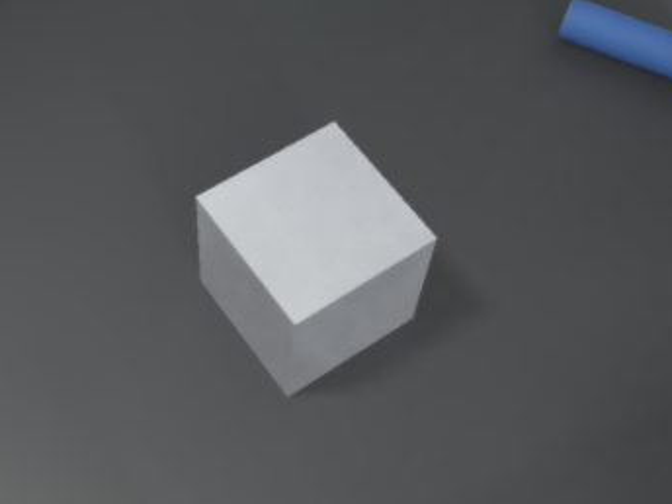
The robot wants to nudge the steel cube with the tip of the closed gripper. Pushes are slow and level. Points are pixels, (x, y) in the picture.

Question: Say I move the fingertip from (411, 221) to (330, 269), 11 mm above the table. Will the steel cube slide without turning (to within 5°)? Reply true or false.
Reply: true
